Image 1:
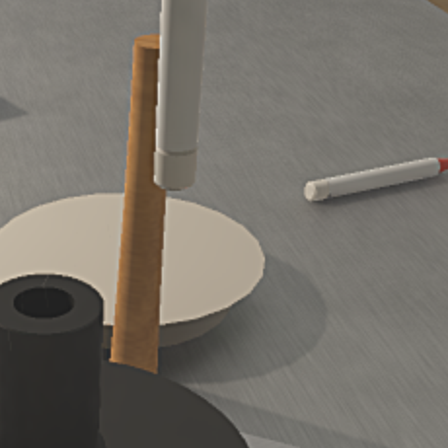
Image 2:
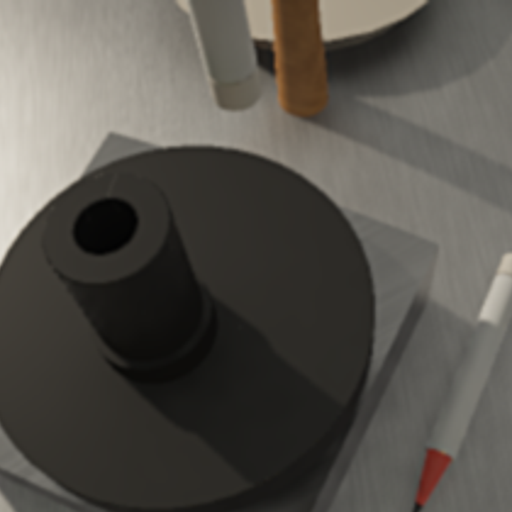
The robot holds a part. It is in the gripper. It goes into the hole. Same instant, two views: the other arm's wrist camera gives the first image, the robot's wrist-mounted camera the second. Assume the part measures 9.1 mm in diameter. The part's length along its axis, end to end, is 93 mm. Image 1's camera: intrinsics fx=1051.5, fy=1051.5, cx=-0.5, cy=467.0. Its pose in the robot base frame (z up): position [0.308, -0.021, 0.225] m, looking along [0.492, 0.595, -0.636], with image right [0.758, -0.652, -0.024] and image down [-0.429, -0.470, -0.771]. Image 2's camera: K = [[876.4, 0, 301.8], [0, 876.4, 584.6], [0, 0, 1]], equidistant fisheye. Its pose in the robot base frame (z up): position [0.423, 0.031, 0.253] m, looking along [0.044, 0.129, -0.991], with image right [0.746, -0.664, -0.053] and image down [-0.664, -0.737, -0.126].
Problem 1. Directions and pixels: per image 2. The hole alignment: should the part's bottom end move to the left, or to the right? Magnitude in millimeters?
32.1 mm left

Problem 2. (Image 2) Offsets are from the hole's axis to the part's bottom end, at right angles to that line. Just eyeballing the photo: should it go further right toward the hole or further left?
It should go further left.

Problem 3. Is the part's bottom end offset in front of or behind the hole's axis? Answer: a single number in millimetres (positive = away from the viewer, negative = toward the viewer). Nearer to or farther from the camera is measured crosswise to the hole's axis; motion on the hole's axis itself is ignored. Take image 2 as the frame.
+3.9

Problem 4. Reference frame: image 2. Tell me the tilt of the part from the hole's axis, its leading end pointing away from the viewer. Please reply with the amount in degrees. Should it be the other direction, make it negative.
-1.3

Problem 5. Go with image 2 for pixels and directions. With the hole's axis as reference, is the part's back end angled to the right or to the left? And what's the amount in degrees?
1.2° left

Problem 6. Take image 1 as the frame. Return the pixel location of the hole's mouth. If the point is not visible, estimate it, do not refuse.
[44, 302]

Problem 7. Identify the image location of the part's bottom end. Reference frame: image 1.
[174, 184]

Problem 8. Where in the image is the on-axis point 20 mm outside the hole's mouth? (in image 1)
[44, 220]

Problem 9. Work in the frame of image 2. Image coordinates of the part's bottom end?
[238, 96]

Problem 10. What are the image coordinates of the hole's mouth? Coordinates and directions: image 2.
[105, 226]

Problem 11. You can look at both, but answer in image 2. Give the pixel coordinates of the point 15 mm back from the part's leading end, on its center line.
[225, 42]

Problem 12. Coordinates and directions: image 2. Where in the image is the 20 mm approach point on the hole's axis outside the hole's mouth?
[77, 173]

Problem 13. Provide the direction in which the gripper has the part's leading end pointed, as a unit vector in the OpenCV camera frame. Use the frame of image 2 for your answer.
[0.08, 0.14, 0.99]

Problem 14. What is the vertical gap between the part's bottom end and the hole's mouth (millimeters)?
21.5

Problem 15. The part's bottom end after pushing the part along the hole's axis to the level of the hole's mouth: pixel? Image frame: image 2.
[250, 160]

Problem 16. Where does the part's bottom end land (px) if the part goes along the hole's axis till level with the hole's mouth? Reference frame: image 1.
[167, 270]

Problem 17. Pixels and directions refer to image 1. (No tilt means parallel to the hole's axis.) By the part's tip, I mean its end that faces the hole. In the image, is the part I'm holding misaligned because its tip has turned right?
Yes
